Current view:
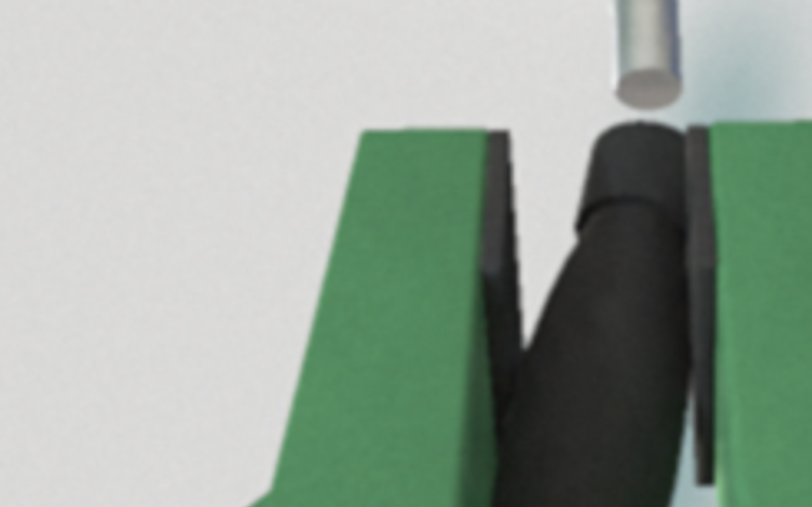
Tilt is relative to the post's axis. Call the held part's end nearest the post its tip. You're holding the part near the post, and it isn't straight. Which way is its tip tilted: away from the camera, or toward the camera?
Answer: away
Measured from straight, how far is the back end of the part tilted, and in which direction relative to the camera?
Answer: 7°, toward the camera
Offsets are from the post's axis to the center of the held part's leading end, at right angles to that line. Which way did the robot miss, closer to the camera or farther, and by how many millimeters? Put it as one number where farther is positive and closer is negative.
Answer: +2 mm
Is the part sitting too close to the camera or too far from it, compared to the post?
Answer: Too far
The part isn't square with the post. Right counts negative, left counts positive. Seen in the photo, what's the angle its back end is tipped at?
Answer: 10°
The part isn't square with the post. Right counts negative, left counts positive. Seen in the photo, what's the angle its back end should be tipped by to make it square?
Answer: -10°
